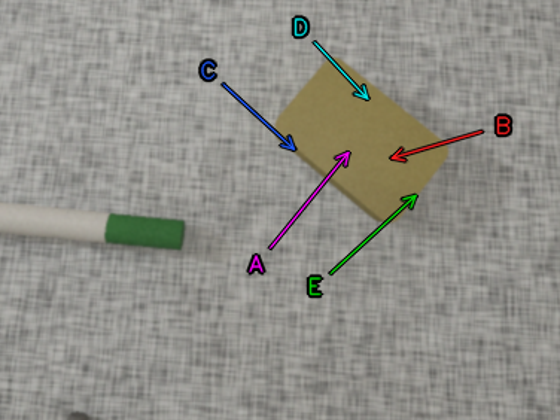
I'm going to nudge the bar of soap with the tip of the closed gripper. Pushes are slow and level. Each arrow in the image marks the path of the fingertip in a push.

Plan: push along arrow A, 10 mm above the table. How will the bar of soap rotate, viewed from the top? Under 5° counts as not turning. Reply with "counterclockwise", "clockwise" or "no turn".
no turn
